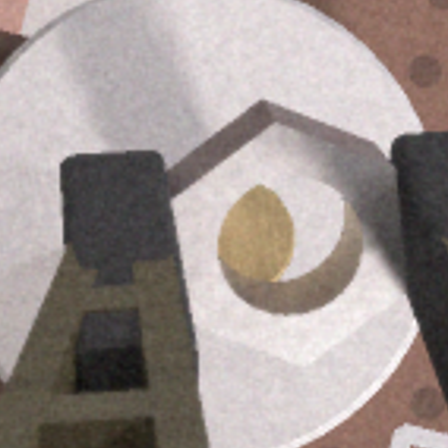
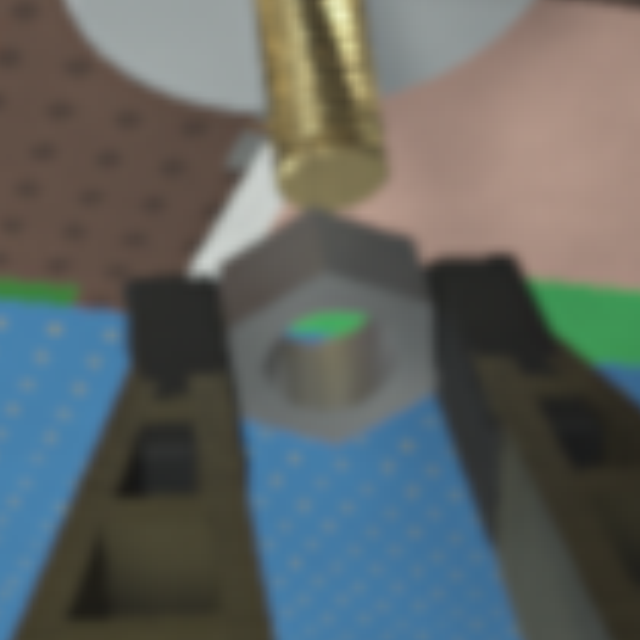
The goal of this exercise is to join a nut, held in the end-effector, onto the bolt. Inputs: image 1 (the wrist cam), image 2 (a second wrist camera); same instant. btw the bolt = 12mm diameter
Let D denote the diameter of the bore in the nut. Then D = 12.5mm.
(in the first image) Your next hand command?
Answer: Tilt the nut's back end 19° up in the image, pivoting on its leading end. Move the nut 2.5 mm left and 1.3 mm down in the image. Then push it straight on.
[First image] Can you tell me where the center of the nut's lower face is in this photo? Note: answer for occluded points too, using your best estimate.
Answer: (275, 215)
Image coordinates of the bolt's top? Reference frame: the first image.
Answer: (235, 237)
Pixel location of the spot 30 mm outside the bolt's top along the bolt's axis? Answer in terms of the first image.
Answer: (270, 216)
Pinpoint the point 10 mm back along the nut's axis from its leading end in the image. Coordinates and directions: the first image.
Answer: (289, 246)
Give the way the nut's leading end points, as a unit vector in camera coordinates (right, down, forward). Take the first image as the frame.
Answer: [-0.01, -0.27, 0.96]
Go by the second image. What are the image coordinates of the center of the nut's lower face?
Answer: (318, 292)
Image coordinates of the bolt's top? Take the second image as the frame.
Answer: (332, 182)
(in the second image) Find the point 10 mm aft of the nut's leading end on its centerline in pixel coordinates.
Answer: (331, 361)
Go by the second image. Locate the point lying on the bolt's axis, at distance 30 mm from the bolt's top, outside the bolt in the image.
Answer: (366, 451)
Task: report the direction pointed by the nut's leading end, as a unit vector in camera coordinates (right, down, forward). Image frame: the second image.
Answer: [-0.03, -0.67, 0.74]
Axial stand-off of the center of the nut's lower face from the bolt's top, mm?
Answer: 12.1 mm
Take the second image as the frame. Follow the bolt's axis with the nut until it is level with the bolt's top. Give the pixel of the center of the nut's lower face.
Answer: (306, 190)
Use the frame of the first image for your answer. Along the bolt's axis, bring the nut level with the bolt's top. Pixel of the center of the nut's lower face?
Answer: (261, 224)
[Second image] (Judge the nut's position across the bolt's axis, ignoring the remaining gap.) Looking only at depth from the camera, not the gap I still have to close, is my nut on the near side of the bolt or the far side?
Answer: It's on the far side.
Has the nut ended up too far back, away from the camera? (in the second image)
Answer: Yes
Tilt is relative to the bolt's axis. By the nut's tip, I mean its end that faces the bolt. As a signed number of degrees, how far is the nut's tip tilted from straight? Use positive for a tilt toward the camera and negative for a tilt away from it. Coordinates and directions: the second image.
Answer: -19°
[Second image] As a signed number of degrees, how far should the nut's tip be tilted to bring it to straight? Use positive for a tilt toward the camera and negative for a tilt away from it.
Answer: +19°
